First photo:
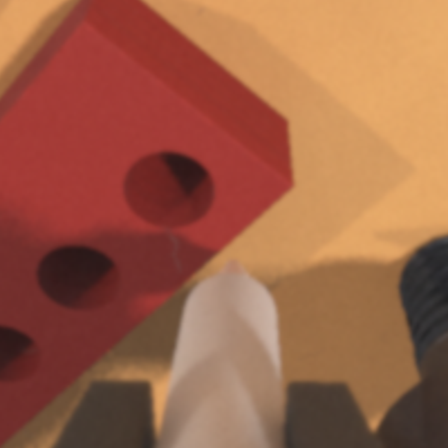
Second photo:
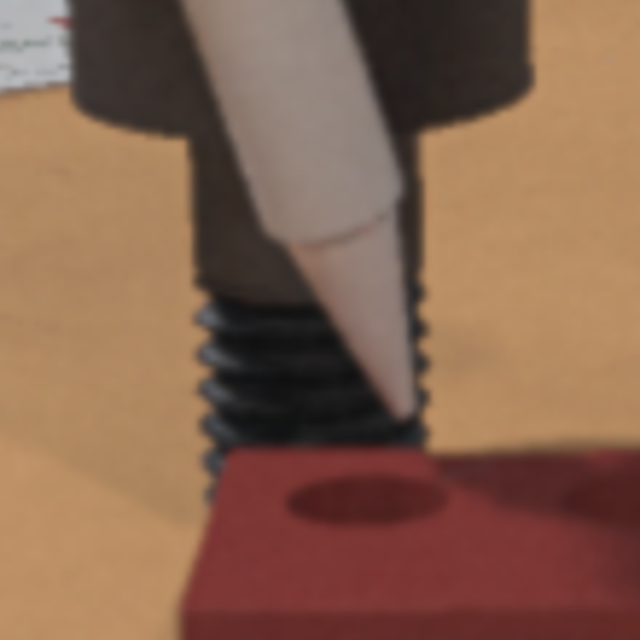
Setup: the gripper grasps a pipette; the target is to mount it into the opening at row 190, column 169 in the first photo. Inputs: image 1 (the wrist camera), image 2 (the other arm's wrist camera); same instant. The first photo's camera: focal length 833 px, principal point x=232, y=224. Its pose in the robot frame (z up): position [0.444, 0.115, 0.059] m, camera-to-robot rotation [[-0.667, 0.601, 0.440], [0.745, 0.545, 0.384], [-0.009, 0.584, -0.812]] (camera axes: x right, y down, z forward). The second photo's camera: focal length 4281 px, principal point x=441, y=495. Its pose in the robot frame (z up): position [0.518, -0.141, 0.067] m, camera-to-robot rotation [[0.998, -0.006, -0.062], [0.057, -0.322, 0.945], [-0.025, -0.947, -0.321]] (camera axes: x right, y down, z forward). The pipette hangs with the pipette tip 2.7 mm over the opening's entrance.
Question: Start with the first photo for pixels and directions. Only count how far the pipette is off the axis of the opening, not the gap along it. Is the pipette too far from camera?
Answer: Yes
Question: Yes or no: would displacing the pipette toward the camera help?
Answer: Yes
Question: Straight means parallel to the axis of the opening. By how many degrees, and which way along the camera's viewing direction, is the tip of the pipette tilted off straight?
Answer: 20° away from the camera
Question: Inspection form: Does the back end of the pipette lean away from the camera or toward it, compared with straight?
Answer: The back end leans 20° toward the camera.
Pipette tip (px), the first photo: x=233, y=265
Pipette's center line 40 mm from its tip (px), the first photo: x=223, y=412
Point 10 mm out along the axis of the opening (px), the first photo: x=163, y=237
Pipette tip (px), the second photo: x=404, y=409
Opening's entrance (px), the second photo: x=366, y=500
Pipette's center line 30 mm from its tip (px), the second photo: x=282, y=59
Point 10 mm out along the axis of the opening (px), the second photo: x=362, y=366
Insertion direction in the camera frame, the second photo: [0.03, 0.95, 0.32]
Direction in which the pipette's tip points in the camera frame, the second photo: [0.28, 0.81, 0.51]
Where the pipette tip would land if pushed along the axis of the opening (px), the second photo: x=405, y=444
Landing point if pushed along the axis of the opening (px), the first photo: x=233, y=253
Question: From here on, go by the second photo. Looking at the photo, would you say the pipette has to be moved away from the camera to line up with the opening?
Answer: No
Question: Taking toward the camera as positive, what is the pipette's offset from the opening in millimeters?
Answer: -12.8 mm
